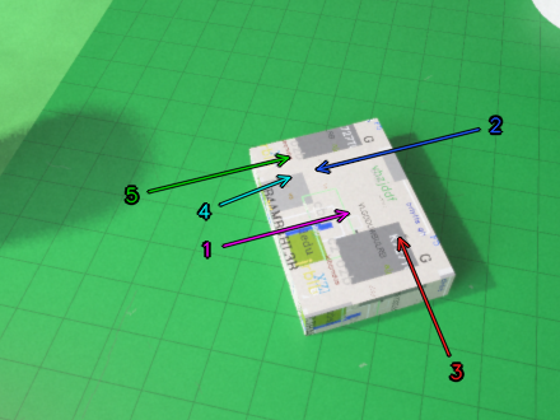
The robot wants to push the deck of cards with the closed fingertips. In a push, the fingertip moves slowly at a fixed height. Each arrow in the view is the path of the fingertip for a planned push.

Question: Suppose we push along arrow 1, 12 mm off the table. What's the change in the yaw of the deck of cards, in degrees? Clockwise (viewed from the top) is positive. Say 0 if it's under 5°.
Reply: 0

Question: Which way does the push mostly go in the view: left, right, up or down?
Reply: right

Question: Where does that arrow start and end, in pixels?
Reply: From [223, 246] to [347, 213]
